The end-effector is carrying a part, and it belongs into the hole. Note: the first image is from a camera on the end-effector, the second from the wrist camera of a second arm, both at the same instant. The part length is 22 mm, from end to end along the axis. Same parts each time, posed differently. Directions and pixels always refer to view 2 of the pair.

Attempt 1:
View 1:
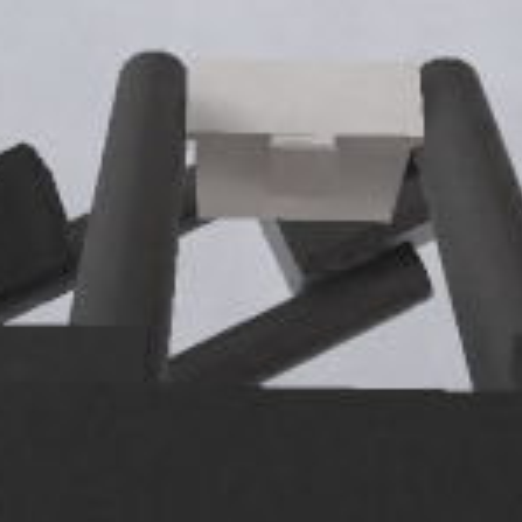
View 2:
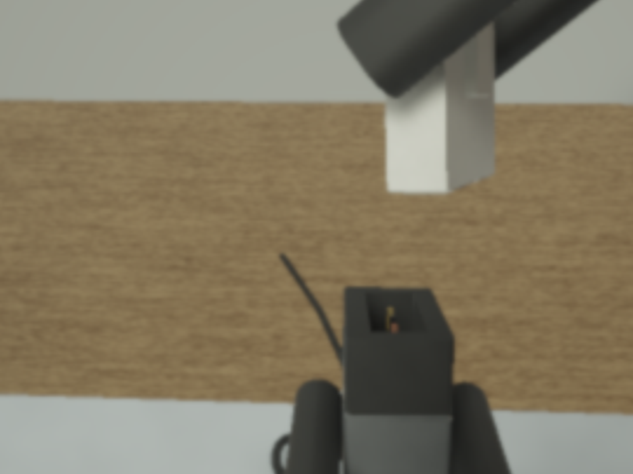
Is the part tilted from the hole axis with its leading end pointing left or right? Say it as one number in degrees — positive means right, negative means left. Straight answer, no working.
3
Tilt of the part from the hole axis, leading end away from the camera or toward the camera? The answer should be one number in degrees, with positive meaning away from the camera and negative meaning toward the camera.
0
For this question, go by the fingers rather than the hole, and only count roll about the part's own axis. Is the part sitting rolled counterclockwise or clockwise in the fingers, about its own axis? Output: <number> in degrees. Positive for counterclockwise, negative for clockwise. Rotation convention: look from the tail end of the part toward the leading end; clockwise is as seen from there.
0
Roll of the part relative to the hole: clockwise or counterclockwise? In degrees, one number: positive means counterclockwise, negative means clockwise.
-26
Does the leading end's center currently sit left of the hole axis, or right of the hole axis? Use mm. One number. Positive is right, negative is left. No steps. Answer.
6.1
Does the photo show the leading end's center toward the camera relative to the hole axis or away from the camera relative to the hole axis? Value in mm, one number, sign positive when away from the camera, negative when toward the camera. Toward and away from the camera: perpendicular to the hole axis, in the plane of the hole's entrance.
-14.9

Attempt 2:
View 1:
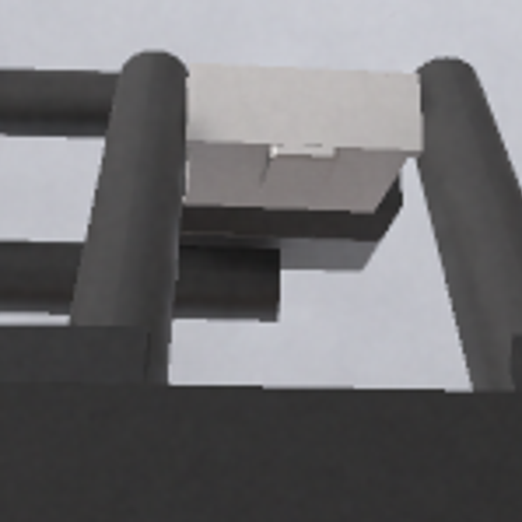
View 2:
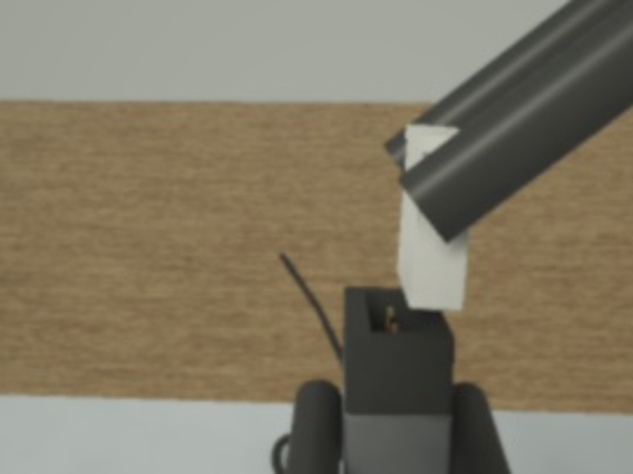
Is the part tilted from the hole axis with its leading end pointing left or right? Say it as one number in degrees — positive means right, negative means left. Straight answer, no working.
-3
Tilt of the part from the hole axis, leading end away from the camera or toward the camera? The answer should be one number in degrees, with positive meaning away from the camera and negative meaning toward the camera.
0
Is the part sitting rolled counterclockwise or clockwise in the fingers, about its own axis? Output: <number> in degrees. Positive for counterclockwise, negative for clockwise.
0
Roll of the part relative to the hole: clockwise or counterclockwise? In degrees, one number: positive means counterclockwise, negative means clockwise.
0
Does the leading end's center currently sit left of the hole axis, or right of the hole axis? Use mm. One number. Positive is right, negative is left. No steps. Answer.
4.5

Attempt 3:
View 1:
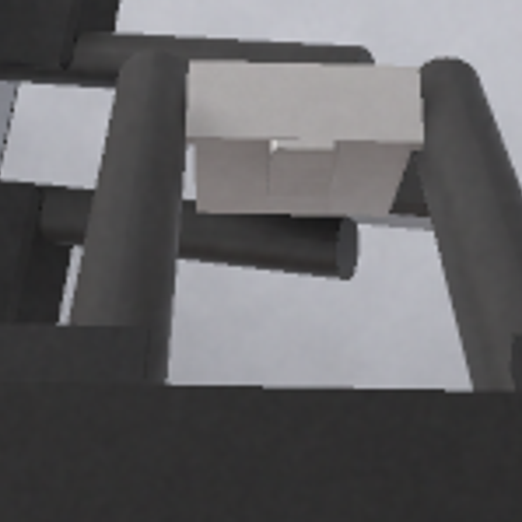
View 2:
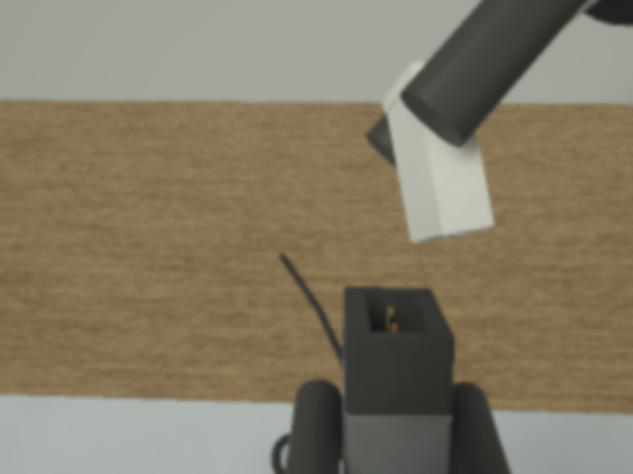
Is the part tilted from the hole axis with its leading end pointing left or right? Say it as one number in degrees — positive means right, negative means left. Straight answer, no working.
12
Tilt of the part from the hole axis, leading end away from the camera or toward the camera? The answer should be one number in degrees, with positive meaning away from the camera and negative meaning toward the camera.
-12
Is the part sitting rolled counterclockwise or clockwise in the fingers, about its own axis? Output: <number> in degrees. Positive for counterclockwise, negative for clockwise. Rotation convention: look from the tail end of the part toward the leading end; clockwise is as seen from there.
0
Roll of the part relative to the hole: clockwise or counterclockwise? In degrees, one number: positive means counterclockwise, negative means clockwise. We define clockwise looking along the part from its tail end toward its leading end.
7
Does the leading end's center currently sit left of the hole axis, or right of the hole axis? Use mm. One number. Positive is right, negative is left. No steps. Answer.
7.4

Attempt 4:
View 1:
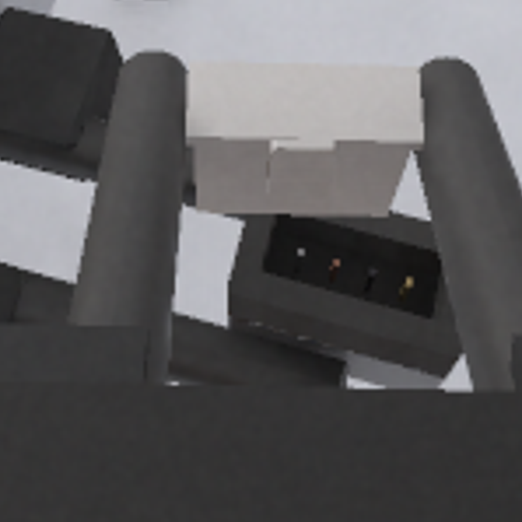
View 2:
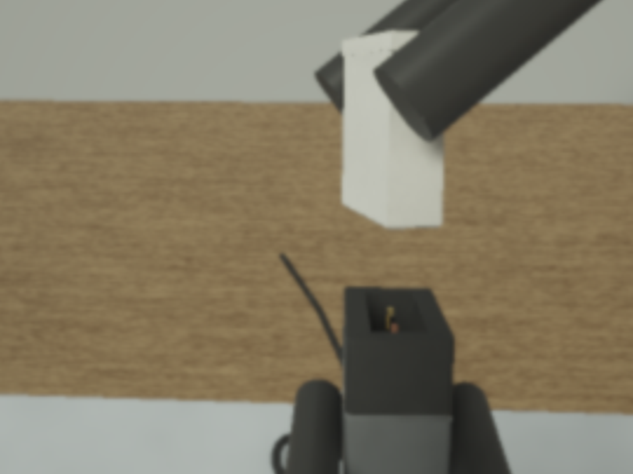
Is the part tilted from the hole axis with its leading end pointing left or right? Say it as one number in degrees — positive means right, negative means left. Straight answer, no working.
0
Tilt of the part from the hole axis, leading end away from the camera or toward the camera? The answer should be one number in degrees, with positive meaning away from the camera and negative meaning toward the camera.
0
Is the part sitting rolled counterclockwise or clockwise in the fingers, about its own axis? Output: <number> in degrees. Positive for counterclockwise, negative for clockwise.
0
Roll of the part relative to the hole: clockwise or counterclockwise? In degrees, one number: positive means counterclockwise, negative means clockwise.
14
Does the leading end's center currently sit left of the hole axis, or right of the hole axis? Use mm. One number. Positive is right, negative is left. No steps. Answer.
-1.1
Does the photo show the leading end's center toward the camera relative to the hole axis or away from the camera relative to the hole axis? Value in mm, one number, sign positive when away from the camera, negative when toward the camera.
-8.7
